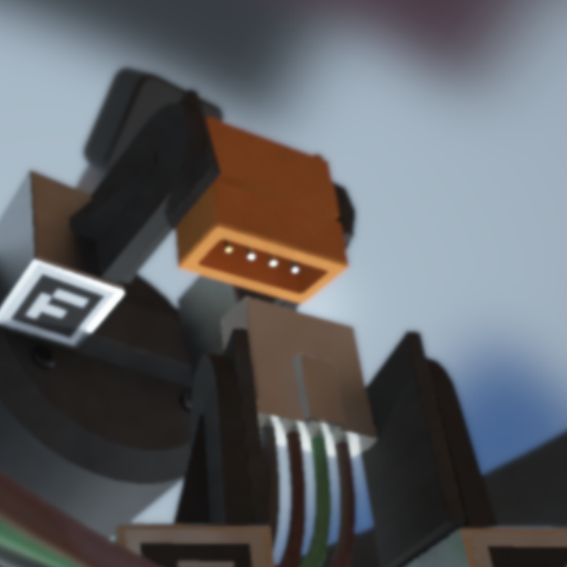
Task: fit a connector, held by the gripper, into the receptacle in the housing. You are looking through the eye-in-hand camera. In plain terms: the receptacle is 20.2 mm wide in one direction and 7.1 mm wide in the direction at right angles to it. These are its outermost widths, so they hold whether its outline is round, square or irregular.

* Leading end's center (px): x=287, y=322
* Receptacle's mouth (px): x=263, y=267
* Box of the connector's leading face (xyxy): [219, 294, 355, 347]
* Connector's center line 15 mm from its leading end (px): x=301, y=412
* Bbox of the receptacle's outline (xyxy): [195, 237, 330, 295]
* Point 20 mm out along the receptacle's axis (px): x=278, y=379
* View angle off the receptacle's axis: 54°
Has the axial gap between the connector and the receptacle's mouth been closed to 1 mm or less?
No
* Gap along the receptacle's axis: 10.6 mm
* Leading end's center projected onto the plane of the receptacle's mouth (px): x=279, y=264
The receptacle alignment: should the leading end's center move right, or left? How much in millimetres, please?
Left, 2.4 mm
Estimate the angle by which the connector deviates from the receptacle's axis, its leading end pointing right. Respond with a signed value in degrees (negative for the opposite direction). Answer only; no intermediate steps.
0
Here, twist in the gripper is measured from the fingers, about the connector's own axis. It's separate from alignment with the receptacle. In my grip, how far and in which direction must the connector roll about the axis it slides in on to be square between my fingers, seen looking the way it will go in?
22° counterclockwise
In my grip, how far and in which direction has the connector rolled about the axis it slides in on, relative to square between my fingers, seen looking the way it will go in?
22° clockwise
